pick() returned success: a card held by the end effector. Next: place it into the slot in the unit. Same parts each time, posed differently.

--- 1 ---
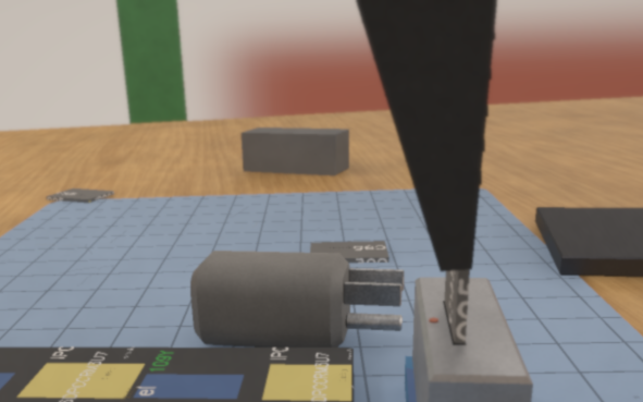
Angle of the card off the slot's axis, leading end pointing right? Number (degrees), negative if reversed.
0
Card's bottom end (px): x=454, y=320
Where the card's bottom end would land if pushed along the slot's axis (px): x=454, y=321
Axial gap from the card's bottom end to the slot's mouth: 0 mm

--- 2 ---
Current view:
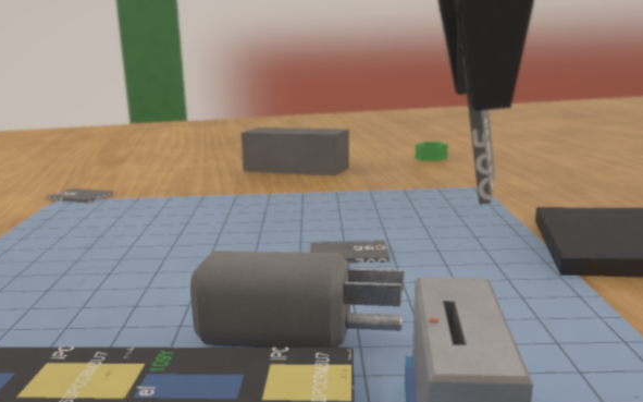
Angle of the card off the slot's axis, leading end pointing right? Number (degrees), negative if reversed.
+10
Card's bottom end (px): x=487, y=188
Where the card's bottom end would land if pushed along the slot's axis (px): x=478, y=325
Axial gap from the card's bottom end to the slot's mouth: 28 mm

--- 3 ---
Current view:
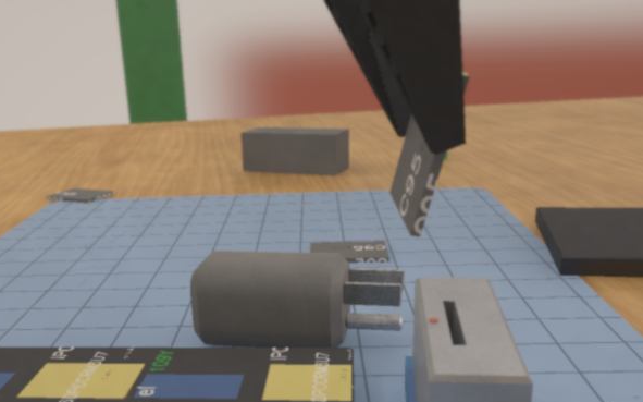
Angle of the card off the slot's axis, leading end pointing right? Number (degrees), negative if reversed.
-14
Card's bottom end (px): x=403, y=214
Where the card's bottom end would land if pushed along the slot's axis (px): x=401, y=302
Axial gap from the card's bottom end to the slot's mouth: 20 mm

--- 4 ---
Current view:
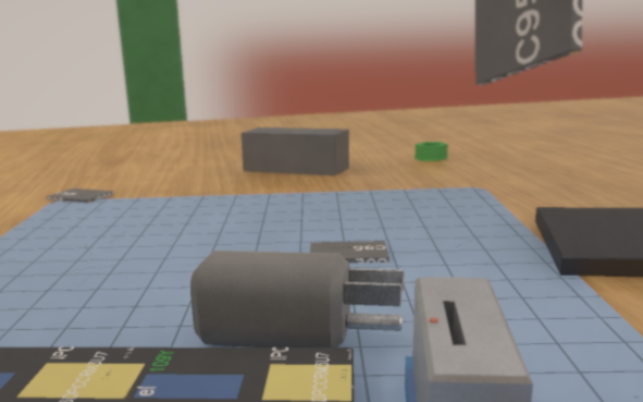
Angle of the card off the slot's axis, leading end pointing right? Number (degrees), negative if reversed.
+4
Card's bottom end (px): x=524, y=69
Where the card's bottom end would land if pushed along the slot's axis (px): x=501, y=336
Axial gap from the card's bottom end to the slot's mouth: 50 mm

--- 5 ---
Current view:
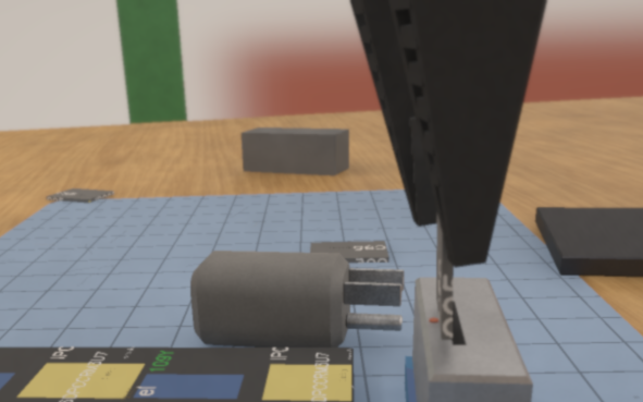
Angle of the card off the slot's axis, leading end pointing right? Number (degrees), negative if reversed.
+2
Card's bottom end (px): x=443, y=317
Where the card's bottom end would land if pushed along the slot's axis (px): x=443, y=323
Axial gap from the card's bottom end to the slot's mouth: 1 mm

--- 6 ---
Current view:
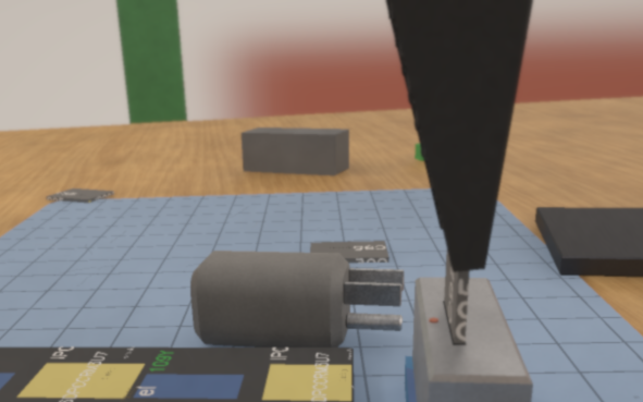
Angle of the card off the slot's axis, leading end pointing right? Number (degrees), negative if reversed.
0
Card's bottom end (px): x=453, y=320
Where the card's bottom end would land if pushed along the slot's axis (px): x=453, y=321
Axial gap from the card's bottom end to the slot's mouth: 0 mm

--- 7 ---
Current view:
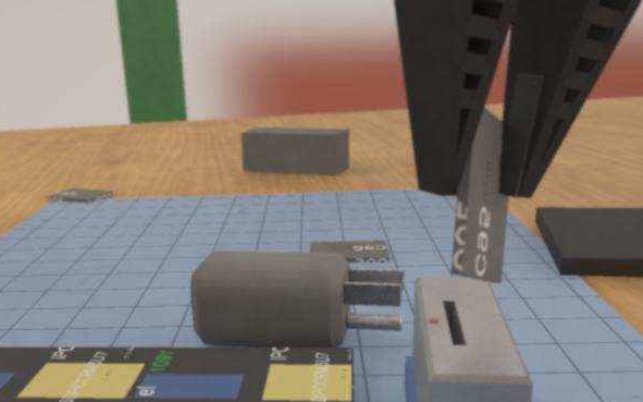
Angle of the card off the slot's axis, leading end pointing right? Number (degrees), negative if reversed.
-1
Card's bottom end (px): x=477, y=279
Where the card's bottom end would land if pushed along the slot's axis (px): x=474, y=330
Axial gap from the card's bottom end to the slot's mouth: 11 mm

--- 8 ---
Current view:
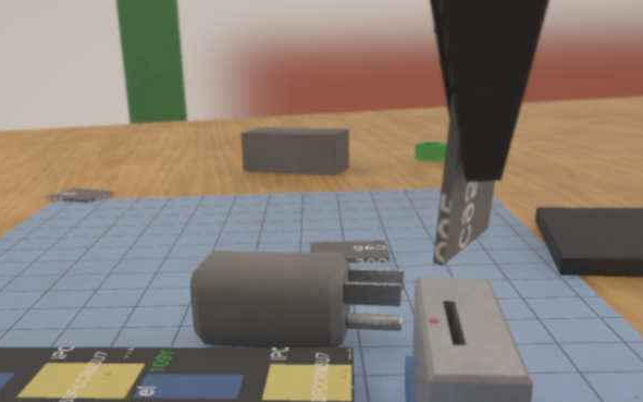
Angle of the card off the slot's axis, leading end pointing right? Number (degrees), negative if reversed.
-4
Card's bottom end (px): x=461, y=245
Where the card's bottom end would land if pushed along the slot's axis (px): x=456, y=330
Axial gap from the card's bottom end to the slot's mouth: 18 mm
